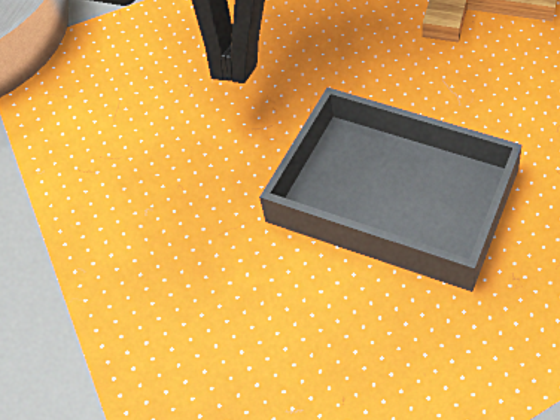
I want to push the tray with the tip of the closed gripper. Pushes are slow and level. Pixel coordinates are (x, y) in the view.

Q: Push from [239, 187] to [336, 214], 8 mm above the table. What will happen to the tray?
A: It slides, and turns counterclockwise by about 15° (seen from above).
